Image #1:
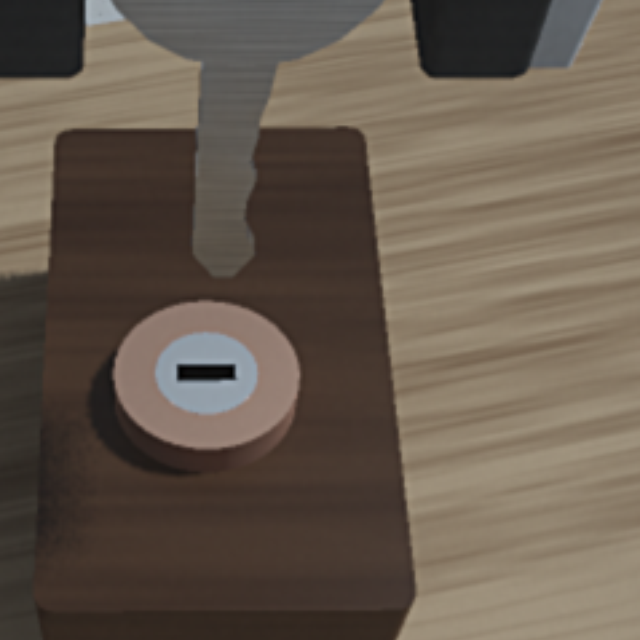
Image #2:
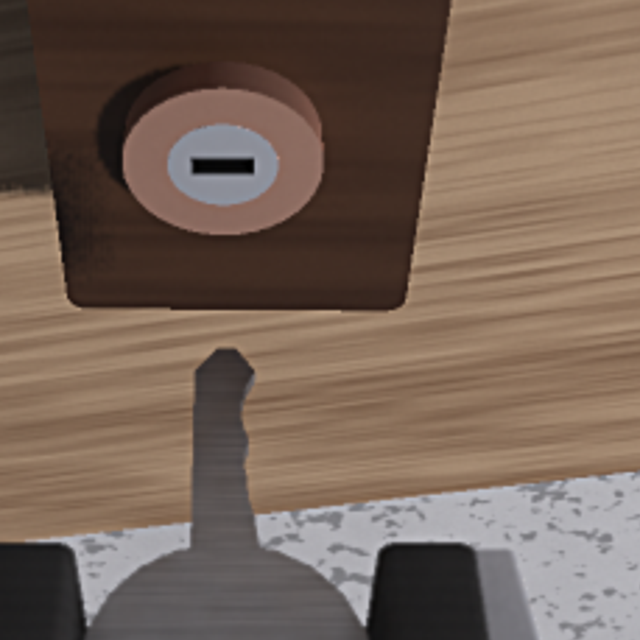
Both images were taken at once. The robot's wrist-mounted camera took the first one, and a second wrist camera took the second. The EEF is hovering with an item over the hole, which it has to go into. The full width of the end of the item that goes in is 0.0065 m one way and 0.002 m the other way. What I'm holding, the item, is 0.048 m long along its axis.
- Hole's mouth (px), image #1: x=206, y=372
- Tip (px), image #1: x=223, y=269
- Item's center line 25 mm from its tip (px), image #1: x=243, y=27
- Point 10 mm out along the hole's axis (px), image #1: x=210, y=312
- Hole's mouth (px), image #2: x=222, y=165
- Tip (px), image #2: x=226, y=353
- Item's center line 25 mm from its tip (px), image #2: x=226, y=575
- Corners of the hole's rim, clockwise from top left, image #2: x=190, y=156, x=254, y=157, x=254, y=174, x=191, y=174
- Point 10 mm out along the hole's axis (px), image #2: x=221, y=229
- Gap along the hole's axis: 22.0 mm
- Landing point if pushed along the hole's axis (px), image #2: x=228, y=203
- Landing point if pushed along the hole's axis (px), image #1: x=212, y=412

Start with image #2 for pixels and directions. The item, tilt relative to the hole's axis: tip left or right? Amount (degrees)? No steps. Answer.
Left, 1°

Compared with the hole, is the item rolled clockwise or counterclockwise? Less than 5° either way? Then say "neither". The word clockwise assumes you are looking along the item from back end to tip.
neither

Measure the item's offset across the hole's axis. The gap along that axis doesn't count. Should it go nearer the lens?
Yes
